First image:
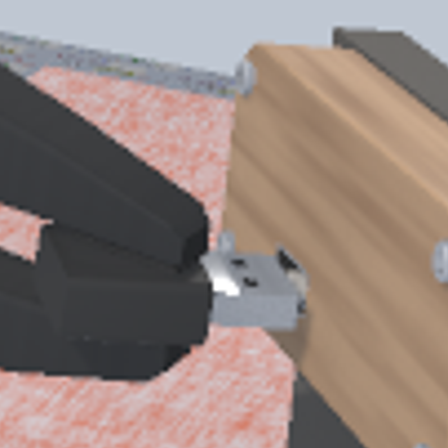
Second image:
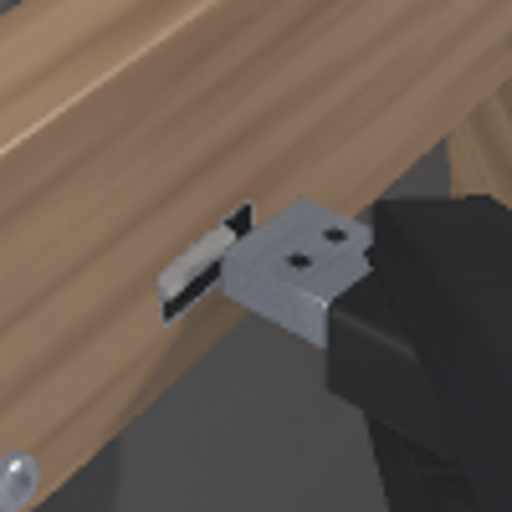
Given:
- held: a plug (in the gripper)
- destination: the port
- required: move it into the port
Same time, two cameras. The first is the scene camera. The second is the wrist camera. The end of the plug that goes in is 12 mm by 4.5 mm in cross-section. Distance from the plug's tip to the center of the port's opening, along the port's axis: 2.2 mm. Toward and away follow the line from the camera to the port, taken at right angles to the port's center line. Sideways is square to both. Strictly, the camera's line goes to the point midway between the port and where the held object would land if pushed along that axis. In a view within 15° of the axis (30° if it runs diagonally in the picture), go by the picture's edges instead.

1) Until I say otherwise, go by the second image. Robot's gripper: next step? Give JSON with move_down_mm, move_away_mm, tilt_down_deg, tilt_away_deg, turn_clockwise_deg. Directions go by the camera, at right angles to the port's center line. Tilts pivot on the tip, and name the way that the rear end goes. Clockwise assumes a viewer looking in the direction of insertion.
{"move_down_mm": 3.6, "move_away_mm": -3.3, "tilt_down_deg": 0, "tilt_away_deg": 0, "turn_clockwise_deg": -8}
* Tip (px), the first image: (285,291)
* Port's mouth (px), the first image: (290,280)
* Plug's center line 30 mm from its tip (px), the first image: (57,279)
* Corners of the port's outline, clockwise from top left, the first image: (278,245), (307,275), (303,316), (273,284)
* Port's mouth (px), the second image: (208,261)
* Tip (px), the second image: (261,243)
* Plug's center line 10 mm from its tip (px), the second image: (360,293)
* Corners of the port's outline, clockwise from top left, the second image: (159,277), (249,200), (253,247), (164,325)
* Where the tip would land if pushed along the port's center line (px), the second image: (241,233)
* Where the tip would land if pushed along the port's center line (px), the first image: (301,292)
